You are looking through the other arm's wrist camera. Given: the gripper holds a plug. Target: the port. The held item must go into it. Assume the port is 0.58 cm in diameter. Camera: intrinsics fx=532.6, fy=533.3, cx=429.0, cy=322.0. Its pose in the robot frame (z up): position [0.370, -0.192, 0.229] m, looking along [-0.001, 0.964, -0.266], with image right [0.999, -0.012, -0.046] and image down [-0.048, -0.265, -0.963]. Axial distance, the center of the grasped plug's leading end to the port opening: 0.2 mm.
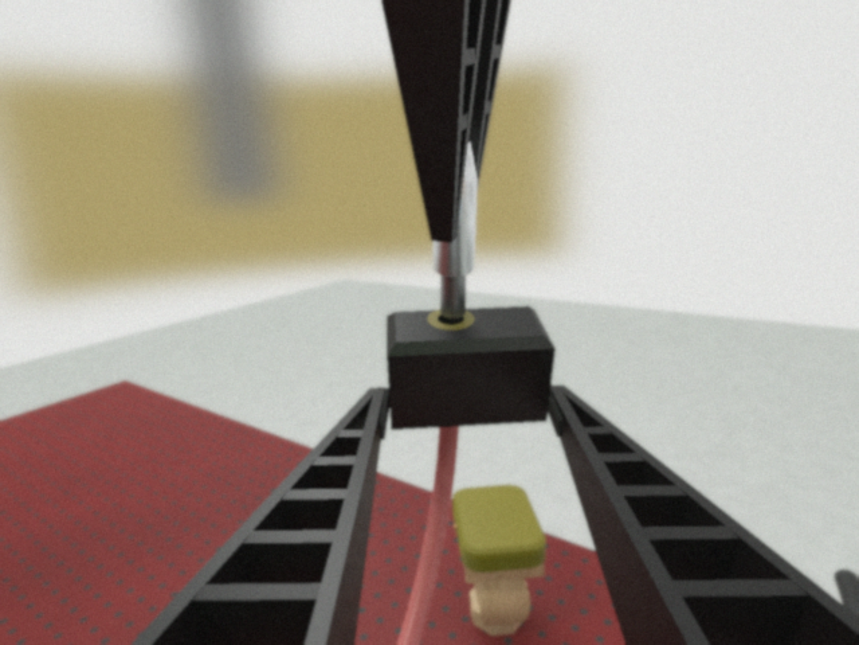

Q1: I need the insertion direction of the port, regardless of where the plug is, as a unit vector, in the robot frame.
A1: [-0.03, 0.23, -0.97]
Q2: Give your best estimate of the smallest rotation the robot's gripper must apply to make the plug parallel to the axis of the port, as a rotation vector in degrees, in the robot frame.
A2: [0, 0, 0]
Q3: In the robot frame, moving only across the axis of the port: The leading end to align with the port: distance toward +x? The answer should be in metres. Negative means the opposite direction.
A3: -0.0005
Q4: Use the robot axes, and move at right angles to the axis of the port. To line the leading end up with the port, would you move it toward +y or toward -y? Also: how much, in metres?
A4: -y, 0.0012 m
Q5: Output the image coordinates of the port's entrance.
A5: (450, 318)
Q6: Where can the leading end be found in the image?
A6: (452, 315)
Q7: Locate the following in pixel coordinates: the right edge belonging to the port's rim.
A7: (464, 318)
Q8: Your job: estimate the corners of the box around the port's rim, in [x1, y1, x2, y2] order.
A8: [437, 312, 464, 325]
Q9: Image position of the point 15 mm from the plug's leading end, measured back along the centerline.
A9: (453, 249)
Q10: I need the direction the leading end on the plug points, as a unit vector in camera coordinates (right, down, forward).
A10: [0.01, 0.88, 0.48]
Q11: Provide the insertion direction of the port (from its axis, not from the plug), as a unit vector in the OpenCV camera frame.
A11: [0.01, 0.88, 0.48]
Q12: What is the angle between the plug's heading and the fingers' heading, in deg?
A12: 0°
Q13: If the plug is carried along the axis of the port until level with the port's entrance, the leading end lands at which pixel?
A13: (452, 316)
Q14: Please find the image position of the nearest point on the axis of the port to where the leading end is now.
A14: (450, 318)
